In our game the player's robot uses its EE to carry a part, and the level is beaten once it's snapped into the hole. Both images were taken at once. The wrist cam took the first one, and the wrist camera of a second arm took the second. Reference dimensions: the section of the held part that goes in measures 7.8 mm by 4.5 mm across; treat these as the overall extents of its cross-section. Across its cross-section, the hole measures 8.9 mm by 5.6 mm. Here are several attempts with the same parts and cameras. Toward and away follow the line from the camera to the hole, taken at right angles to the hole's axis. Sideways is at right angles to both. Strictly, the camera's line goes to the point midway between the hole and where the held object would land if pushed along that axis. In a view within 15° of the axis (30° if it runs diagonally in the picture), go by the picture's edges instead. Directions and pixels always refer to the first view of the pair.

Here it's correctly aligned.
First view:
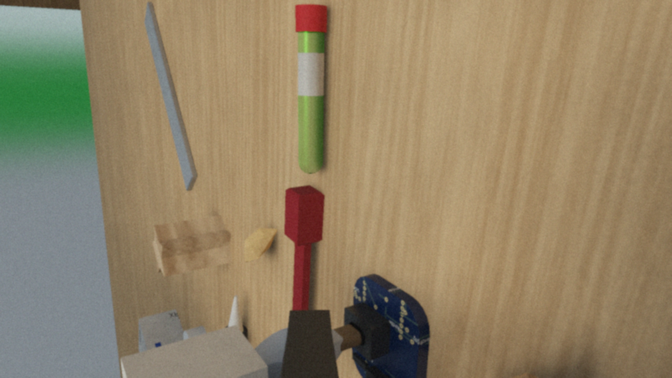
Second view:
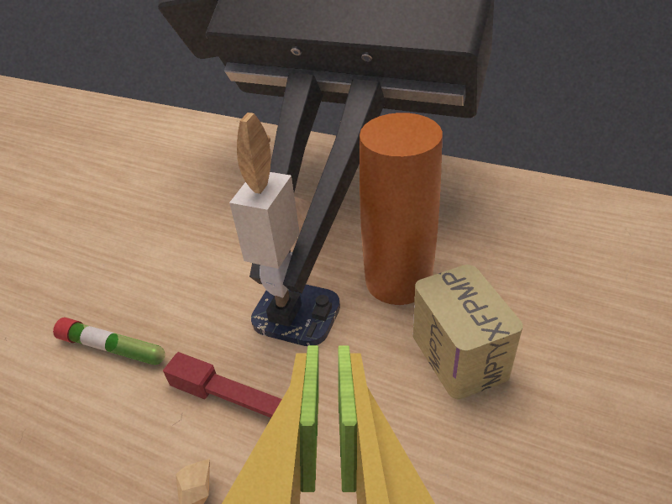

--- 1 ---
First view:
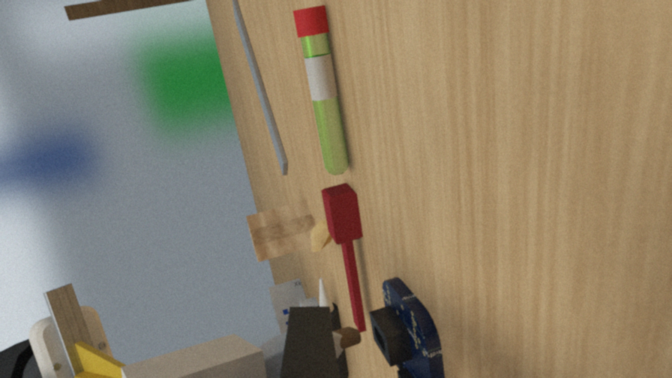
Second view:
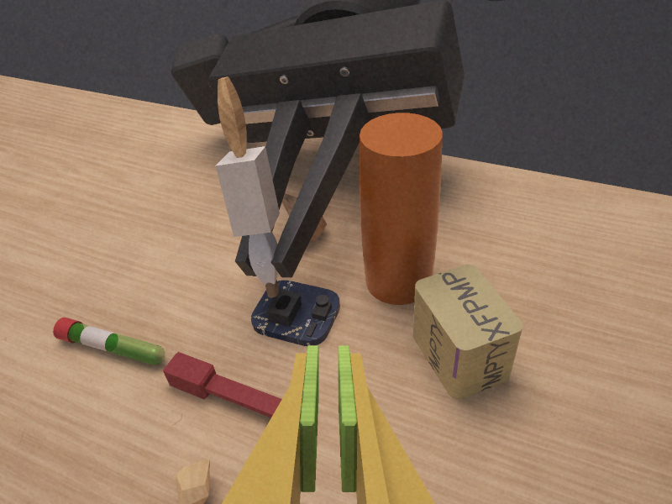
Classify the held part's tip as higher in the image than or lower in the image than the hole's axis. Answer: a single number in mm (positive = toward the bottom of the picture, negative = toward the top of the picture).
-3.4

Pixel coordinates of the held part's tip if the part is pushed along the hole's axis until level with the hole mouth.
(376, 327)

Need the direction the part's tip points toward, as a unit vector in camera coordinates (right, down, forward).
[0.85, -0.13, 0.52]

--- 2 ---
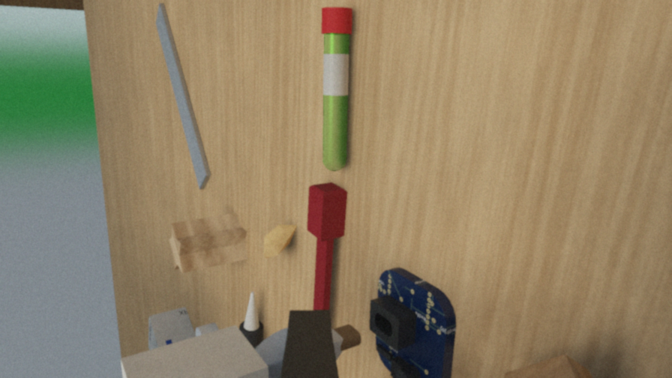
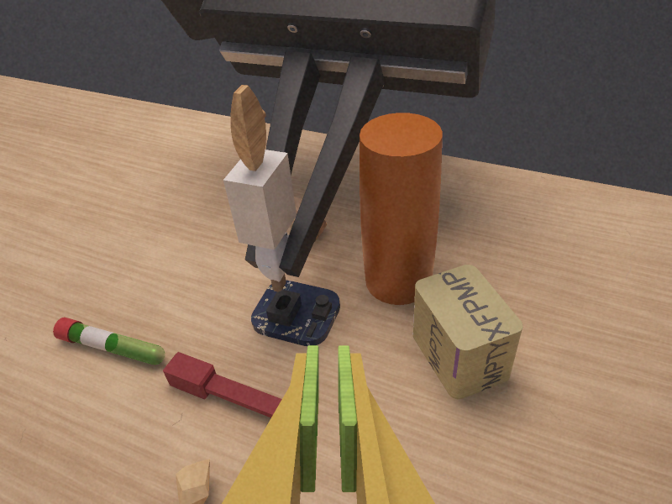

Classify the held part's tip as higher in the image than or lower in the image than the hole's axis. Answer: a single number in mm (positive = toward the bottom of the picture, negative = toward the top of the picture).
-0.2

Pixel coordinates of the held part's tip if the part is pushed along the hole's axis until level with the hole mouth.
(383, 324)

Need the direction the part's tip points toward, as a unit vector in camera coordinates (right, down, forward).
[0.84, -0.13, 0.52]

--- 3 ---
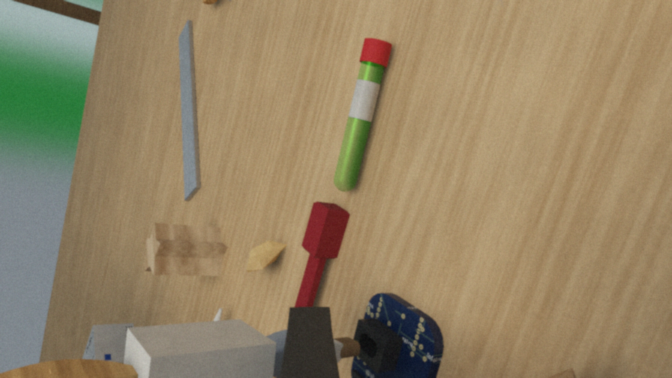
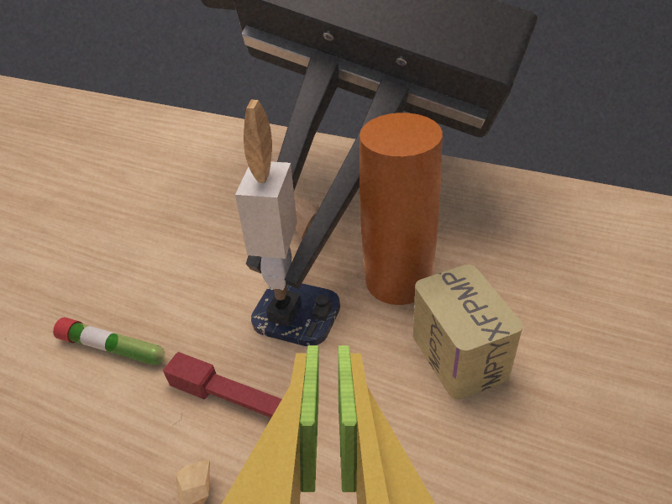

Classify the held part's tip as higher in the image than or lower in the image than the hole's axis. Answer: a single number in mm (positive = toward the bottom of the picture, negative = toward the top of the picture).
-0.1

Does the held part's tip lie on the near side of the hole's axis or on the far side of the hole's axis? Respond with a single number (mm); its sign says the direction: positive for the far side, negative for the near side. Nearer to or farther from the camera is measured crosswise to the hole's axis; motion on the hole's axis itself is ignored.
0.2

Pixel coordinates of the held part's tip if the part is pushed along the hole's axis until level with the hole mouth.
(367, 344)

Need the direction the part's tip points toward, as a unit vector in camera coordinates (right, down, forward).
[0.81, 0.09, 0.58]
